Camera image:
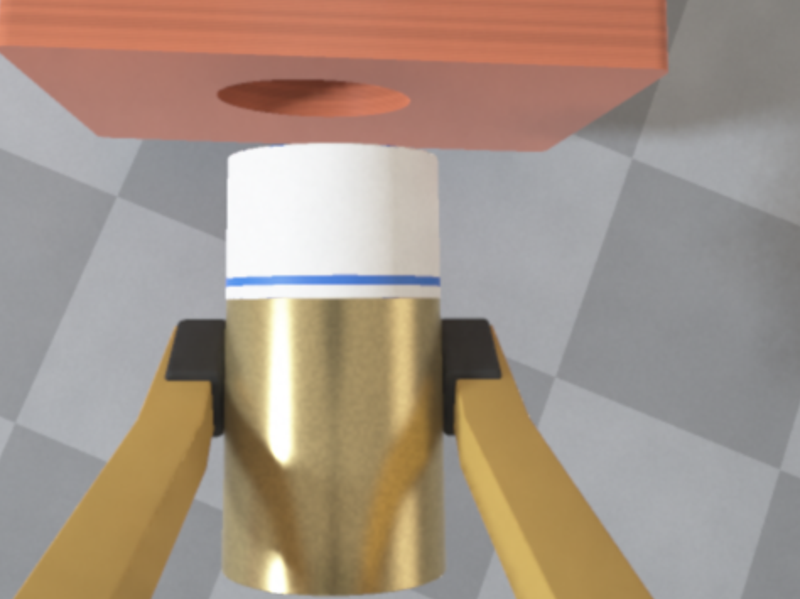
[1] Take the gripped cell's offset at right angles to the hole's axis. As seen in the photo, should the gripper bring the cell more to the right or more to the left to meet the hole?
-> It should bring it more to the left.
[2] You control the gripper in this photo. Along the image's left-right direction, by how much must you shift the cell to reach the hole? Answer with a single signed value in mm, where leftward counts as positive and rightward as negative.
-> +4 mm
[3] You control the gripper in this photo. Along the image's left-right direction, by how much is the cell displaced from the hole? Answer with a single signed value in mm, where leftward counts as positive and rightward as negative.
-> -4 mm
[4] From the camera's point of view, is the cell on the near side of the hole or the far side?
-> The near side.
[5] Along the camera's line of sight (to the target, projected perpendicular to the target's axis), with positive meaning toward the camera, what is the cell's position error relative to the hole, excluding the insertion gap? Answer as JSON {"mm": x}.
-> {"mm": 16}
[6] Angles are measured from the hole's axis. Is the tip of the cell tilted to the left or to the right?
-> The tip is tilted to the left.
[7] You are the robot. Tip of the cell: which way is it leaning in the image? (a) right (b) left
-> b
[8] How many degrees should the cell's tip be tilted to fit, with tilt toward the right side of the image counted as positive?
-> 2°
